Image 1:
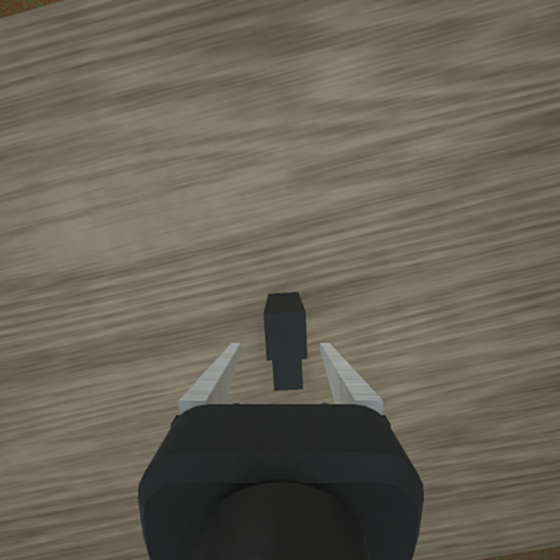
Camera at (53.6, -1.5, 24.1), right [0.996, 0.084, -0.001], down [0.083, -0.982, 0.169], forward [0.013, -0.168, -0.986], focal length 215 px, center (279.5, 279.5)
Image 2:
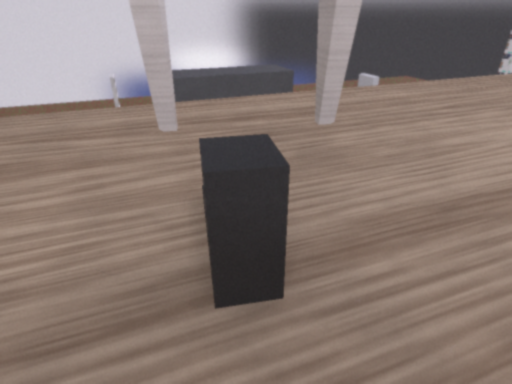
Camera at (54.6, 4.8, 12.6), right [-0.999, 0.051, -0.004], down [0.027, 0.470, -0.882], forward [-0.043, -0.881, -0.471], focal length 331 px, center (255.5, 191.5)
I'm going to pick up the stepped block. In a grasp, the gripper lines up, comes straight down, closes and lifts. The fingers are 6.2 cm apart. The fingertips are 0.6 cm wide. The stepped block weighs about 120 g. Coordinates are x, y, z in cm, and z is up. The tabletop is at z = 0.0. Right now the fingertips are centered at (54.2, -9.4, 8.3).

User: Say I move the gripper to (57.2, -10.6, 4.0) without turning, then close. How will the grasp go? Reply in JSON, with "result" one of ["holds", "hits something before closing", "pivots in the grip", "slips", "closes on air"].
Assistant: {"result": "hits something before closing"}

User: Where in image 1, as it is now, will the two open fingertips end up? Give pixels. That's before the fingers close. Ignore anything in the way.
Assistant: (277, 338) and (340, 338)

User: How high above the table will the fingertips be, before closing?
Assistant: 4.0 cm

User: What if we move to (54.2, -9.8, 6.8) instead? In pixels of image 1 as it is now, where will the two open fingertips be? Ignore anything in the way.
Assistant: (243, 341) and (316, 341)

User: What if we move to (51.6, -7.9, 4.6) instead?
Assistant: (221, 309) and (286, 309)

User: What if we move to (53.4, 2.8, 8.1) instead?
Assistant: (239, 181) and (327, 180)
